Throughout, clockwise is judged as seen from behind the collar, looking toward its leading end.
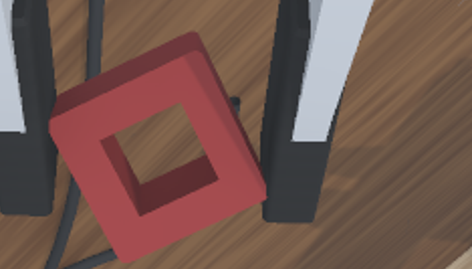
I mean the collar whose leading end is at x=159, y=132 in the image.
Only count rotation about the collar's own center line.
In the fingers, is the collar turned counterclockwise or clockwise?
counterclockwise
